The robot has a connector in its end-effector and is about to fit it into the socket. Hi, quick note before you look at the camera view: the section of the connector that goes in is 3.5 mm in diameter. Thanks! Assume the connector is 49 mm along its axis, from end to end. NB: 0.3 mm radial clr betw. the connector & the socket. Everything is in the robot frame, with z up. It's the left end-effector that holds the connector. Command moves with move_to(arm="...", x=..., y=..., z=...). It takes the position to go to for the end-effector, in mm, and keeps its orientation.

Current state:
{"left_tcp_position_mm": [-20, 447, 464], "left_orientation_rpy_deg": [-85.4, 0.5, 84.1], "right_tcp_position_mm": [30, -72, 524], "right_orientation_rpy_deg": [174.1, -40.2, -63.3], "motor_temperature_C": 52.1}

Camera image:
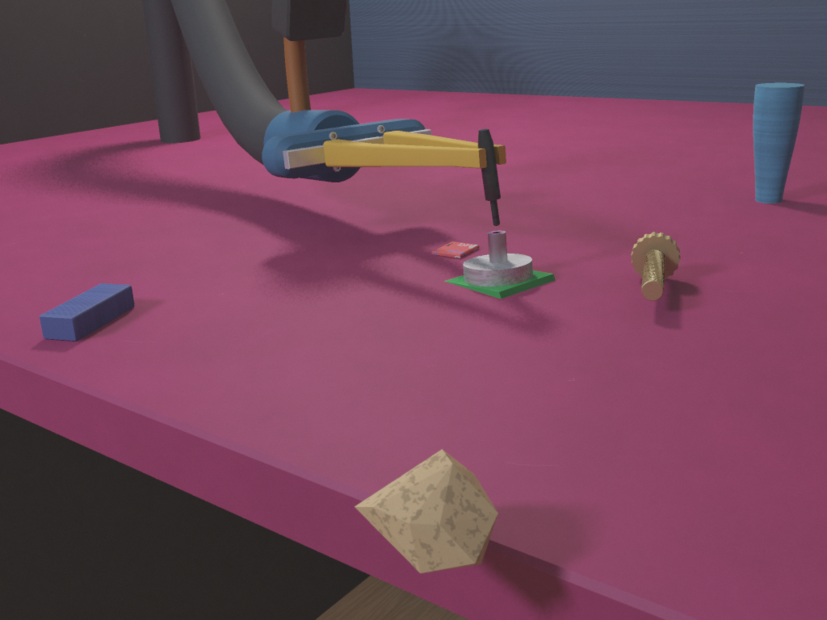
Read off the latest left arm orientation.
[-85.4, 0.5, 84.1]
